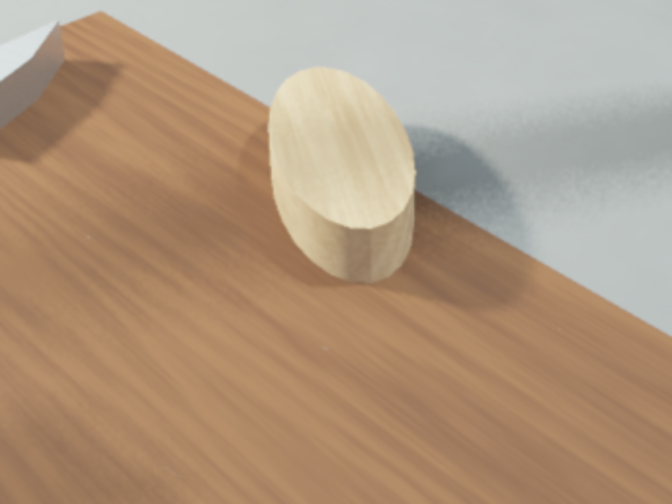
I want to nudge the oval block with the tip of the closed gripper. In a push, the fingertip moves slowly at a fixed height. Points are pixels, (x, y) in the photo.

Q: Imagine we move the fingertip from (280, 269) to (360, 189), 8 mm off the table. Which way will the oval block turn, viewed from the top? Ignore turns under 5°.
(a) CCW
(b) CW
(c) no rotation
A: a
